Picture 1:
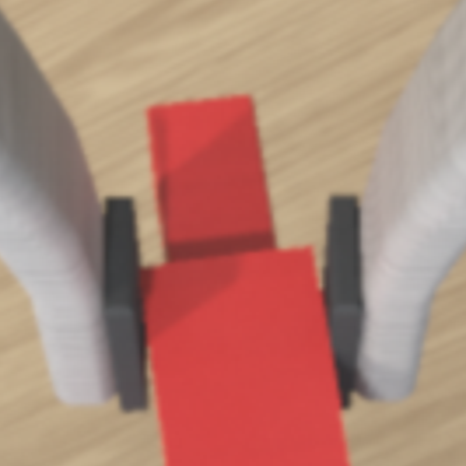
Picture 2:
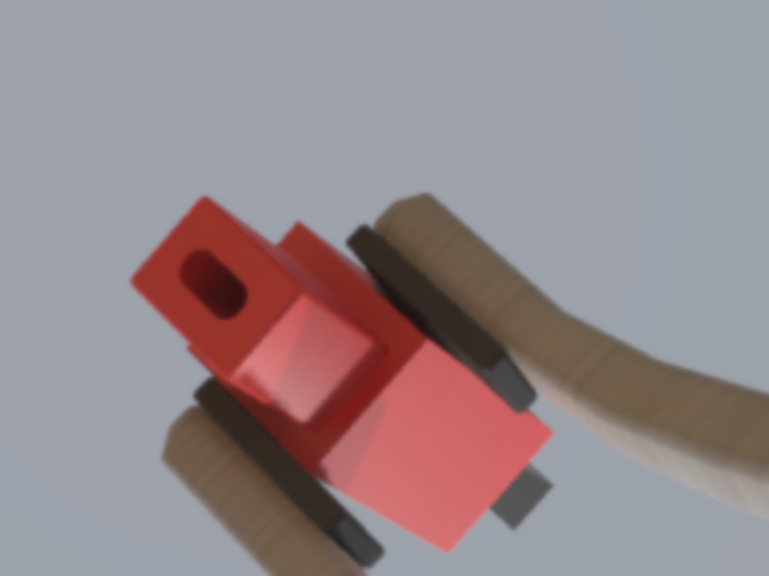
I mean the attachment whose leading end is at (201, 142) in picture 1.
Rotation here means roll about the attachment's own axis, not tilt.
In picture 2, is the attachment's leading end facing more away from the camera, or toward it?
Toward
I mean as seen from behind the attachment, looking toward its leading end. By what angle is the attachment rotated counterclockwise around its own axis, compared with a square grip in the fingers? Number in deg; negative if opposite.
0
